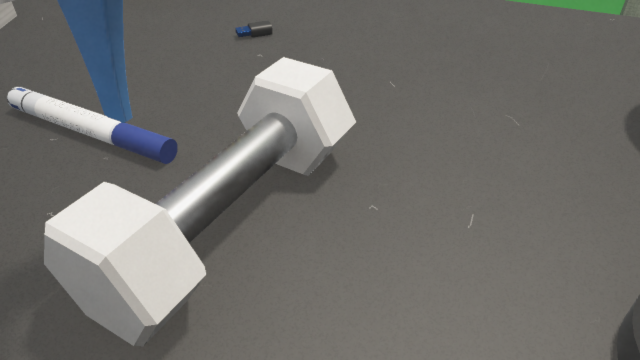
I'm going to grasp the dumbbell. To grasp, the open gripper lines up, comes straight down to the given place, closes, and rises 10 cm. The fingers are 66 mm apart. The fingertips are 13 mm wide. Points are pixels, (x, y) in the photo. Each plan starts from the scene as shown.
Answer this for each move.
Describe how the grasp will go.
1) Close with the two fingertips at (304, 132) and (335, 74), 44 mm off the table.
It slips out of the fingers as they lift.
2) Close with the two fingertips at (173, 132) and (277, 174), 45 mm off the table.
The fingers miss it, and close on air.
